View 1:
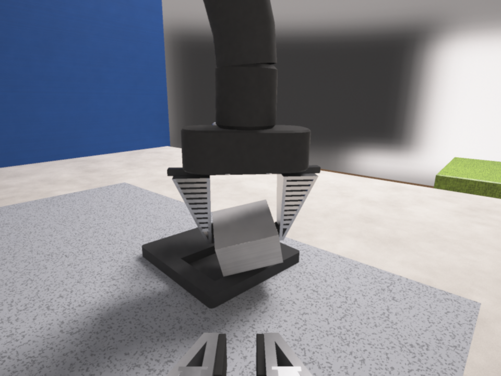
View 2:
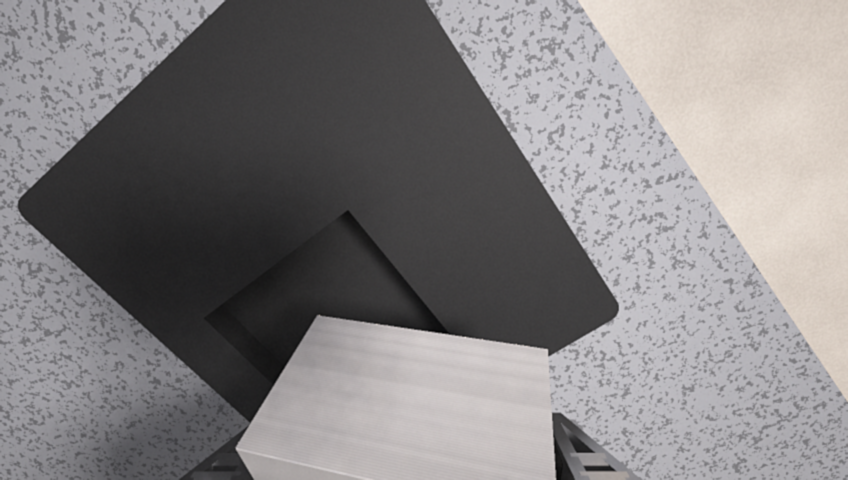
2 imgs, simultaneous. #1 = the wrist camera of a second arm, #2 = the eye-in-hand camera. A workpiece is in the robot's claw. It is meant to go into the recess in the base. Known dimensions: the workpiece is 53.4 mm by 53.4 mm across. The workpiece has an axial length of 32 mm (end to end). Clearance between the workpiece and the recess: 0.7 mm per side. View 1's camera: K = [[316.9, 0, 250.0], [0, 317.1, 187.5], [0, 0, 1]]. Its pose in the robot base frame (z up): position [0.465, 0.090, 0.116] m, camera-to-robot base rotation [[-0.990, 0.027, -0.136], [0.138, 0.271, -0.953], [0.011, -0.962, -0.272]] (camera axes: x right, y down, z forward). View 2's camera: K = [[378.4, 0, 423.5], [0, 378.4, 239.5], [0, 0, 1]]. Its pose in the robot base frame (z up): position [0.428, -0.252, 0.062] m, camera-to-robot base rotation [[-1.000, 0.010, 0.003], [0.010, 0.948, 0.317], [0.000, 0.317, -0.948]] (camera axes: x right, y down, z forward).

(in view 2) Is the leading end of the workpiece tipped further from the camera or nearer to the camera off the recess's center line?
nearer
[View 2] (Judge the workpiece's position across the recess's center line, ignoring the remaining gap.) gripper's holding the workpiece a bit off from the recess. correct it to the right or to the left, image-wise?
to the left
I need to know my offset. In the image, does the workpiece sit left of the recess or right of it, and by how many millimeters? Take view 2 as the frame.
Right of it, 28.5 mm
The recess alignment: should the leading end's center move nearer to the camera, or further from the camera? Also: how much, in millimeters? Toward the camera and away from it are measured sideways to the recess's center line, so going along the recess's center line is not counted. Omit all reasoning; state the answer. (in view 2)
nearer, 5.2 mm
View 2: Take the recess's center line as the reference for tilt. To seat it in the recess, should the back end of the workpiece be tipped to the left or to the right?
right
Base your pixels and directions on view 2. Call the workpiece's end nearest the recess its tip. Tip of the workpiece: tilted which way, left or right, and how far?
9° to the right
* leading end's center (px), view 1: (248, 248)
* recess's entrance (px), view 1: (219, 259)
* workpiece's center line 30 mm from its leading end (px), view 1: (243, 224)
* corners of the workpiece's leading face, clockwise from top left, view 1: (219, 236), (270, 224), (283, 262), (223, 276)
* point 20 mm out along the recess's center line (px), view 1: (219, 240)
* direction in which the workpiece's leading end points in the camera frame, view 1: [0.17, 0.82, 0.54]
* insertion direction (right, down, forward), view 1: [-0.01, 0.96, 0.27]
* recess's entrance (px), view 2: (336, 335)
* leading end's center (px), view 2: (428, 399)
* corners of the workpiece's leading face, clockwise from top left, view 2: (317, 314), (547, 348), (519, 469), (349, 434)
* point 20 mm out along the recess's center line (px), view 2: (318, 380)
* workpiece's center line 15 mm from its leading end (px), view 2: (415, 456)
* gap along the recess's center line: 14.9 mm
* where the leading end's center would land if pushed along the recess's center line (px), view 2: (427, 364)
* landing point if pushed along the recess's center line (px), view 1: (248, 262)
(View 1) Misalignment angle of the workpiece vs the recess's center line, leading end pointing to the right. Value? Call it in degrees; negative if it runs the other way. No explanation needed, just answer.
11
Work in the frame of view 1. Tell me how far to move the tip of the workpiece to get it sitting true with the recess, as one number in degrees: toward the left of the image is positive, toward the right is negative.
11°
